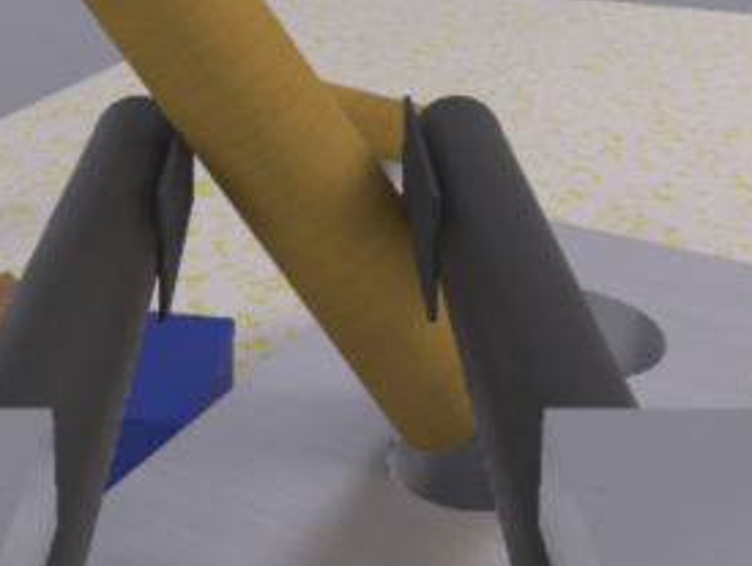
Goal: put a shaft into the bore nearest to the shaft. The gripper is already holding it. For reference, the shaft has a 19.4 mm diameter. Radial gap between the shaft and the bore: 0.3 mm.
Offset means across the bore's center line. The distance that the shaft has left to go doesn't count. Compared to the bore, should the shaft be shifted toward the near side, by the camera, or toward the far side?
Toward the near side, 6 mm.
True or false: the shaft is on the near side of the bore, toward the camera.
False
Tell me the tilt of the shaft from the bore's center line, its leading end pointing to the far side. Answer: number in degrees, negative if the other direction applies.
10
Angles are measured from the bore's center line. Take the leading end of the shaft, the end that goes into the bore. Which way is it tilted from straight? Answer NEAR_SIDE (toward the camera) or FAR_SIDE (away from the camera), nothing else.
FAR_SIDE
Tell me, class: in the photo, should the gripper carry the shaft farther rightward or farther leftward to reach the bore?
It should carry it farther rightward.
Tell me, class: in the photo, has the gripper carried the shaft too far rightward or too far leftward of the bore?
It has carried it too far leftward.
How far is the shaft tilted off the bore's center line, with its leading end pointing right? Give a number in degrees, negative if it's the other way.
35
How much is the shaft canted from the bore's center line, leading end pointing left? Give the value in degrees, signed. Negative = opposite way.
-35
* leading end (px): (457, 395)
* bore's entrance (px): (464, 461)
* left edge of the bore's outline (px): (391, 452)
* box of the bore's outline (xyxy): [390, 420, 538, 508]
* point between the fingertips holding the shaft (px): (298, 147)
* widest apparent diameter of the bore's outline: 149 px
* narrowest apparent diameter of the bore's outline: 85 px
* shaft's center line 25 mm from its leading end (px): (359, 257)
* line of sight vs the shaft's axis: 59 degrees
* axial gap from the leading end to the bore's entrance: 6 mm
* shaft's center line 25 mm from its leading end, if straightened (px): (465, 224)
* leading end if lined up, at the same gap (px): (466, 421)
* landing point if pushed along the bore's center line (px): (455, 433)
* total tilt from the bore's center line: 36 degrees
